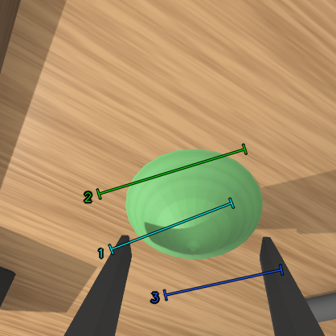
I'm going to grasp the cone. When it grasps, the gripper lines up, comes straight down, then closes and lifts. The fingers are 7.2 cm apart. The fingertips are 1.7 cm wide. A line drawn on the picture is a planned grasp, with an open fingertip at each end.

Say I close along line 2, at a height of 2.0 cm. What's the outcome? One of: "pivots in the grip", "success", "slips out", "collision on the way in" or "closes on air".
closes on air
